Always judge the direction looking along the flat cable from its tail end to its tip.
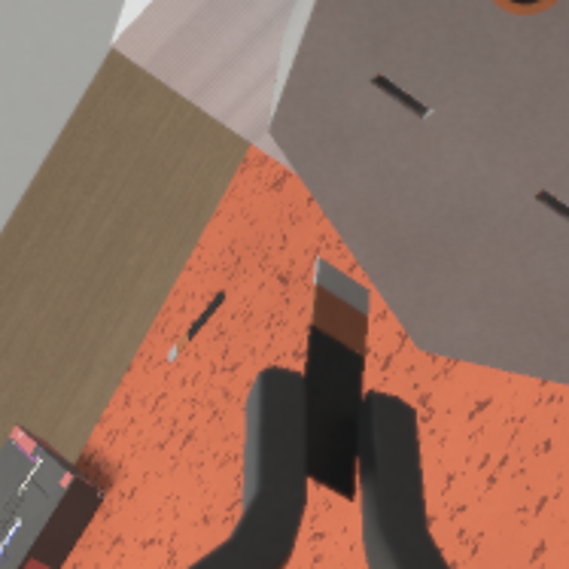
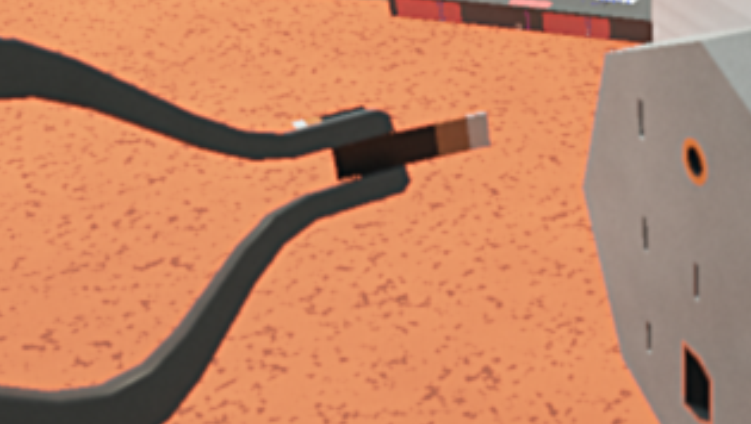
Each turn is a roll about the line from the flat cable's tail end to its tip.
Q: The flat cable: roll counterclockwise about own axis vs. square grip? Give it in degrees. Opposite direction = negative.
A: -21
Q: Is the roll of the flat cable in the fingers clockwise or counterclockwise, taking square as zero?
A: clockwise
